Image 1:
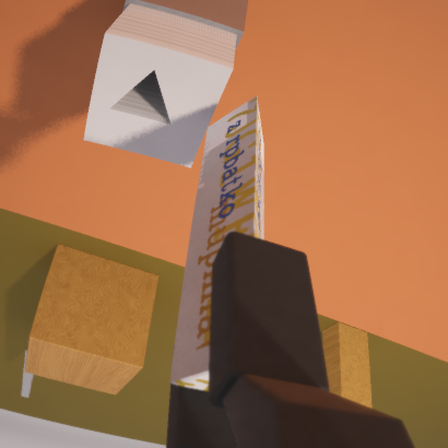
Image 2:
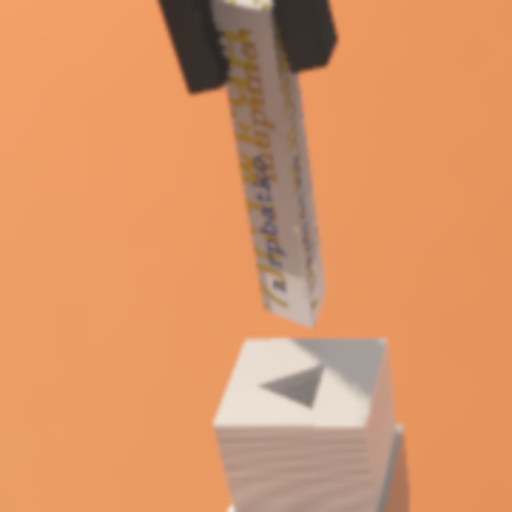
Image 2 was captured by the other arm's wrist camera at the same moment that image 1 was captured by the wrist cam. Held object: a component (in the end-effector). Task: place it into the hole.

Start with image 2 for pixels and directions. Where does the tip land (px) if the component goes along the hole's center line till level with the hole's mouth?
[302, 320]
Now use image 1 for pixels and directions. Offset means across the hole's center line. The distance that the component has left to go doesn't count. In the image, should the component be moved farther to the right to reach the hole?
No
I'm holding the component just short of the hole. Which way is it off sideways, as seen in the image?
Right.
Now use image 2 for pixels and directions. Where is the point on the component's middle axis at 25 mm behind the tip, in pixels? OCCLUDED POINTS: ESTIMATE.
[287, 218]
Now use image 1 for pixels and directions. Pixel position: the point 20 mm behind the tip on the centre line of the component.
[240, 167]
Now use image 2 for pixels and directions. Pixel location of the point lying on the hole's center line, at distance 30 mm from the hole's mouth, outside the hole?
[278, 272]
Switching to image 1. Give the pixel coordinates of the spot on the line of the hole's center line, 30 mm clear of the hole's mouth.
[119, 166]
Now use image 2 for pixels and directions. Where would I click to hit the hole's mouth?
[298, 385]
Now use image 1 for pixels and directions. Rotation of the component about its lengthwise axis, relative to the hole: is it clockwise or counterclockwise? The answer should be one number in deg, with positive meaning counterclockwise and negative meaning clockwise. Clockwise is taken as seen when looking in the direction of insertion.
0
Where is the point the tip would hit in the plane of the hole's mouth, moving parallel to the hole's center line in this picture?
[243, 117]
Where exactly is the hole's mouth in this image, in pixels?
[144, 101]
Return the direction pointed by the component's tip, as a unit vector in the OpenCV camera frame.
[0.04, -0.86, 0.50]
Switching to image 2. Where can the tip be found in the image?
[301, 310]
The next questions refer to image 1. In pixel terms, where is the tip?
[242, 122]
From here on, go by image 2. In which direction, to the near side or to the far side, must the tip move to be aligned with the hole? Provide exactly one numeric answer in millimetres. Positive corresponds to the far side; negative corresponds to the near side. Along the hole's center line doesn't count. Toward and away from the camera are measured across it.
-26.9
